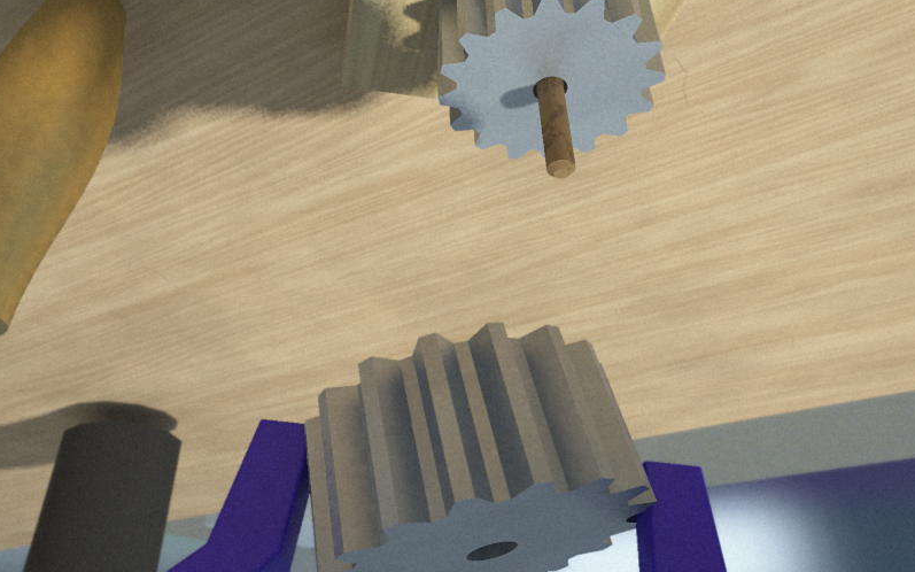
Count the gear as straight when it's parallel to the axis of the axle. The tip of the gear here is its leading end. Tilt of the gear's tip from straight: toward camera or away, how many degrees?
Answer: Away, 5.1°

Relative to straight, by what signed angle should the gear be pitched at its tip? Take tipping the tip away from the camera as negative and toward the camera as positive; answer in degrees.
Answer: +5.1°

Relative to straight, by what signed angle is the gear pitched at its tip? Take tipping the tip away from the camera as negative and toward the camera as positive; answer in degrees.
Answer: -5.1°

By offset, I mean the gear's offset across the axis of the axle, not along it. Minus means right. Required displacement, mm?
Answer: -22.9 mm

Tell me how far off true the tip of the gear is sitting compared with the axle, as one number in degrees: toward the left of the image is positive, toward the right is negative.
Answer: 11.9°

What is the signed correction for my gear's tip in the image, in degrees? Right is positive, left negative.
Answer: 11.9°
